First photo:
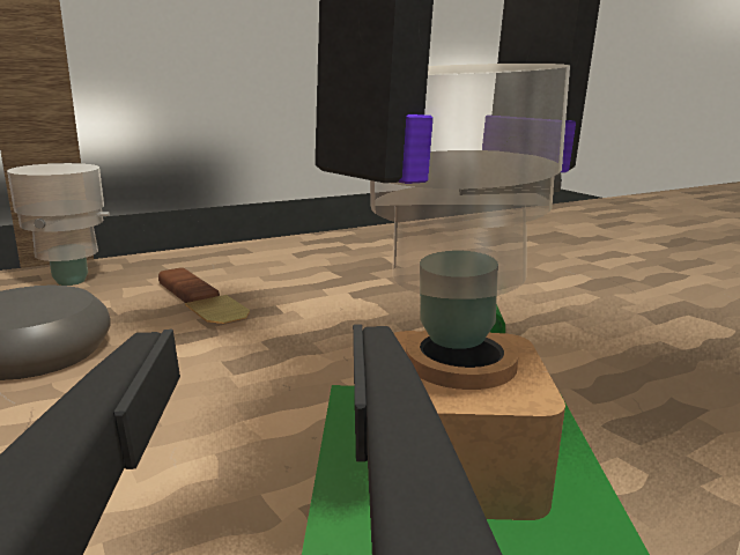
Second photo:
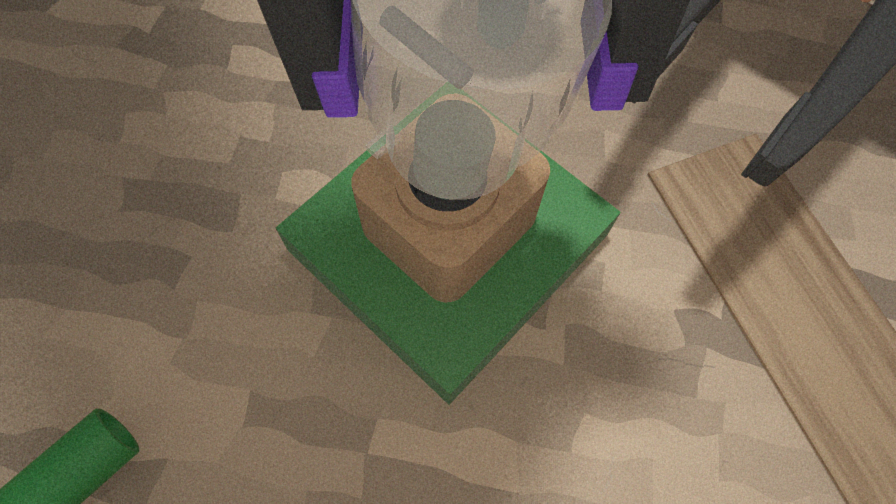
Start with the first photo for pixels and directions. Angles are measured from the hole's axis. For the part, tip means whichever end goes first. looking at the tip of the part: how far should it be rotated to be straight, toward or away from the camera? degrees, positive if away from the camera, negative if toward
-4°

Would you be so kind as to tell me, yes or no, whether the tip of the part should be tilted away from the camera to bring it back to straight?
No

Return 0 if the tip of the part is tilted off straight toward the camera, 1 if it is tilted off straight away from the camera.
1

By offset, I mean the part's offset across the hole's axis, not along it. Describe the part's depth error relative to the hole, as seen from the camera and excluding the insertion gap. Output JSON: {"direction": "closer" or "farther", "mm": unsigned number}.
{"direction": "farther", "mm": 1}

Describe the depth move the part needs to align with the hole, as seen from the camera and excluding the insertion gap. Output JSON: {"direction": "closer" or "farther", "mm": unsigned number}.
{"direction": "closer", "mm": 1}

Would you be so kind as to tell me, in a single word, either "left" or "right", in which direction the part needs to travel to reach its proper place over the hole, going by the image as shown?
right

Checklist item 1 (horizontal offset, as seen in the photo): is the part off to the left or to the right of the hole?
Left

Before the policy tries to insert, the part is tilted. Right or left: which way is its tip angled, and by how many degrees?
Right, 3 degrees

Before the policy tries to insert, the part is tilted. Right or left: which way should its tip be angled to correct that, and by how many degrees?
Left, 3 degrees

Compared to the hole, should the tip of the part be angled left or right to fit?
Left.
